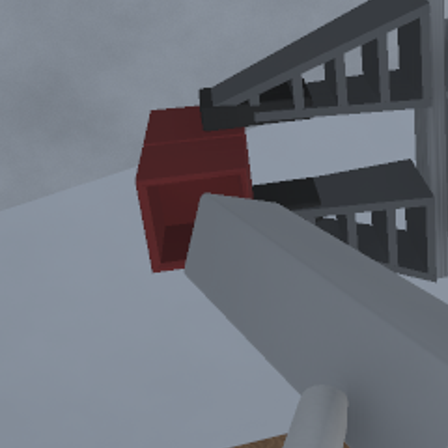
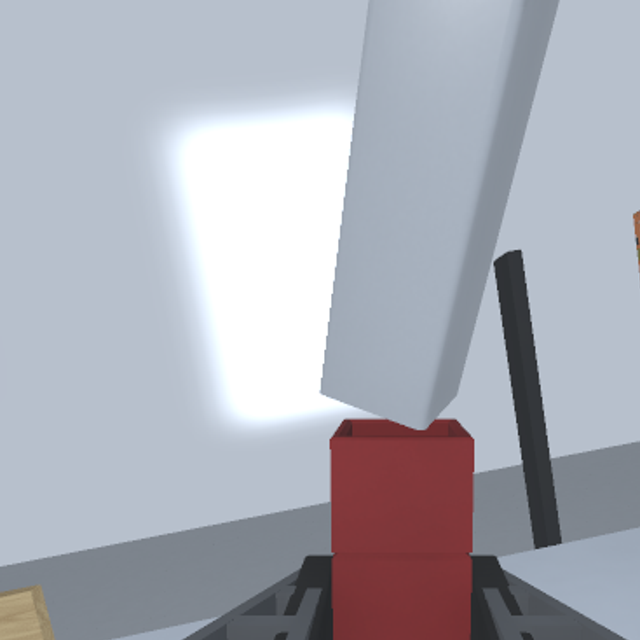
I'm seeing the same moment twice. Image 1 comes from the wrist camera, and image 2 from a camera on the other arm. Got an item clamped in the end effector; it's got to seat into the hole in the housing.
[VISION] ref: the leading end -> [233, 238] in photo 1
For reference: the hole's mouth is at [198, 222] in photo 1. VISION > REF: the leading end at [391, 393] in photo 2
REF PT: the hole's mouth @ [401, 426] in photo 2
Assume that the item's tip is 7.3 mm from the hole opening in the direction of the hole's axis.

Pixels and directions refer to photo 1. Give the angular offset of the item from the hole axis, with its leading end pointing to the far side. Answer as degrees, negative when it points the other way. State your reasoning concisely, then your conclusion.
Leading end at [233, 238]
50 mm back along its center line: [320, 307]
If it were straight, that would be at [236, 372]
The difference has a component of 49.6 px to the near side
At about 4.49 px/mm, that's 49.6 / 4.49 = 11.0 mm
Its rear end leans asin(11.0 / 50) = 13° that way, so its leading end points to the far side
Answer: 13
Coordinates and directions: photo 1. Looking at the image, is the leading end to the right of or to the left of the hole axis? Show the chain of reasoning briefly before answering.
Leading end at [233, 238], hole at [198, 222]
Gap along the axis ≈ 7.3 mm
Pushed straight in, it lands at [233, 224]
Its miss has a component of 34.6 px right
Scale that way ≈ 4.25 px/mm
Offset = 34.6 / 4.25 = 8.1 mm
Answer: right
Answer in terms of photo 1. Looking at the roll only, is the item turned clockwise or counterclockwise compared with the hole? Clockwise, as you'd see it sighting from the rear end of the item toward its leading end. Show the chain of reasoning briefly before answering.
Across its leading end, its midline runs from [224, 279] to [242, 198]
Matched to the hole, that would run from [239, 277] to [226, 199]
So it's rolled about 22° clockwise
Answer: clockwise
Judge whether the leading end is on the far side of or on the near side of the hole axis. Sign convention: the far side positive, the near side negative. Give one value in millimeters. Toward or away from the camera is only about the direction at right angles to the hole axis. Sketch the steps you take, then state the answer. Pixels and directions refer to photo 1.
Photo 1: leading end at [233, 238], hole at [198, 222]
Photo 2: leading end at [391, 393], hole at [401, 426]
Let g be the gap along the axis, d the offset away from photo 1's camera, and s the offset to the right in photo 1
s ≈ 8.1 mm
In photo 1 it looks 3.8 mm out along the axis: 0.47 g + 0.88 d - 0.04 s = 3.8
In photo 2 it looks 6.1 mm out along the axis: 0.99 g + 0.02 d - 0.15 s = 6.1
Solving: g = 7.4 mm, d = 0.7 mm
Answer: 0.7
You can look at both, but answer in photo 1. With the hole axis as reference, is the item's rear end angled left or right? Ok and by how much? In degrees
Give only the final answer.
18° right
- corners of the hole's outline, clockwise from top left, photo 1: [146, 188], [237, 177], [247, 253], [160, 265]
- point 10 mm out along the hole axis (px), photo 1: [197, 242]
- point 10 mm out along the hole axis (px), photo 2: [401, 376]
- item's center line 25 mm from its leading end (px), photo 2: [419, 252]
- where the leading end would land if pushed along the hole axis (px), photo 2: [391, 432]
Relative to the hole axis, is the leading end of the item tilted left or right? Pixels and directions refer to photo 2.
left
